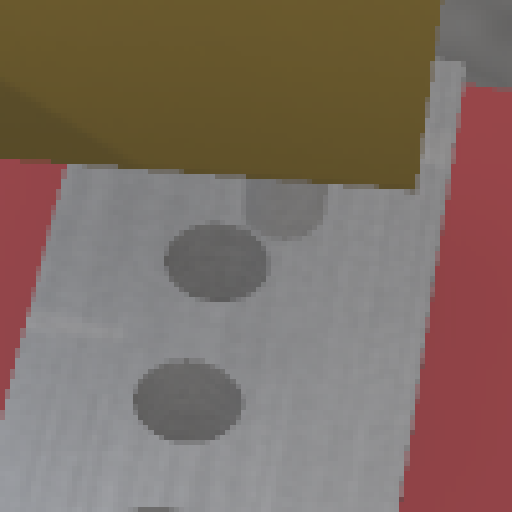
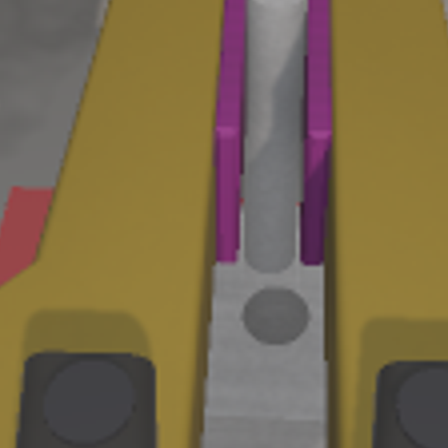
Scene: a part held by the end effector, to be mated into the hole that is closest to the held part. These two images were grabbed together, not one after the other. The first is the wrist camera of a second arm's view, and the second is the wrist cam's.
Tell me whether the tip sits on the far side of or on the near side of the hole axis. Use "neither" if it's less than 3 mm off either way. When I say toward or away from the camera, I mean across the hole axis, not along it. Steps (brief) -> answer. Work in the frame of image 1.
Image 1: tip at (283, 208), hole at (217, 262)
Image 2: tip at (269, 252), hole at (275, 315)
Let g be the gap along the axis, d the offset away from image 1's camera, and s the offset to the right in image 1
s ≈ 3.4 mm
In image 1 it looks 3.2 mm out along the axis: 0.67 g + 0.75 d - 0.01 s = 3.2
In image 2 it looks -0.7 mm across the axis (right is positive): -1.0 d - 0.06 s = -0.7
Solving: g = 4.3 mm, d = 0.5 mm
=> neither
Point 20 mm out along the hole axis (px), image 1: (237, 2)
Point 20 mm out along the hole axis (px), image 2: (281, 159)
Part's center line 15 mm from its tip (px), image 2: (273, 133)
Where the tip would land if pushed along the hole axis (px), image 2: (268, 282)
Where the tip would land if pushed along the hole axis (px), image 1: (278, 260)
